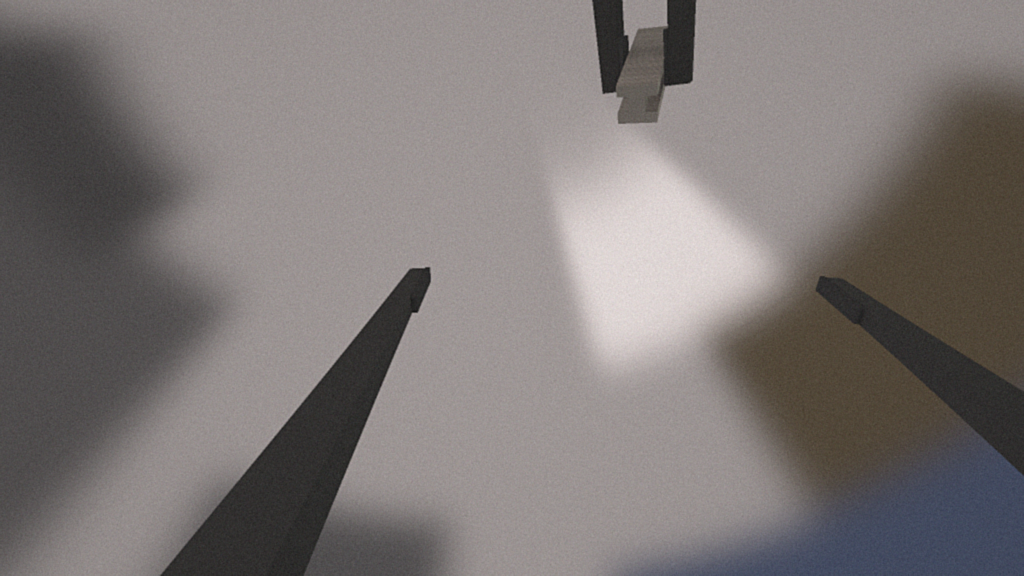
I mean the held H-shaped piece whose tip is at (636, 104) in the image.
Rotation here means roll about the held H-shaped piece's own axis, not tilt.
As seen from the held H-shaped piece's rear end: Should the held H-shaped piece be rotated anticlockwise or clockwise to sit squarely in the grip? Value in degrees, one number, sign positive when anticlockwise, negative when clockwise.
-5
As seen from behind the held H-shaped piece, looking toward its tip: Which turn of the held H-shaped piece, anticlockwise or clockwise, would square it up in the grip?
clockwise
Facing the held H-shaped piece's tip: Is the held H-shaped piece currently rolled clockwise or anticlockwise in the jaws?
clockwise
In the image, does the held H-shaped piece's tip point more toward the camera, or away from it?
toward
